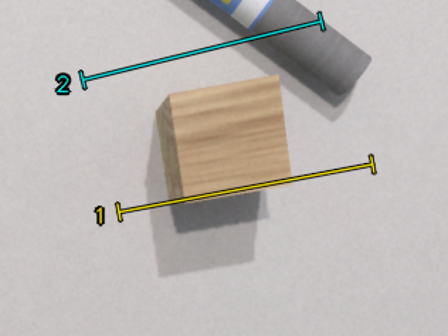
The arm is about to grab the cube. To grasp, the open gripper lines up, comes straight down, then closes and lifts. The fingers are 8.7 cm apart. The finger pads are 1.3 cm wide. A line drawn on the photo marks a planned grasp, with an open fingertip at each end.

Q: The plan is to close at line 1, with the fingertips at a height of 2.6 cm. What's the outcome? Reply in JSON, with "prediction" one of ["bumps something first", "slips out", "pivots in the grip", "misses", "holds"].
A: {"prediction": "holds"}
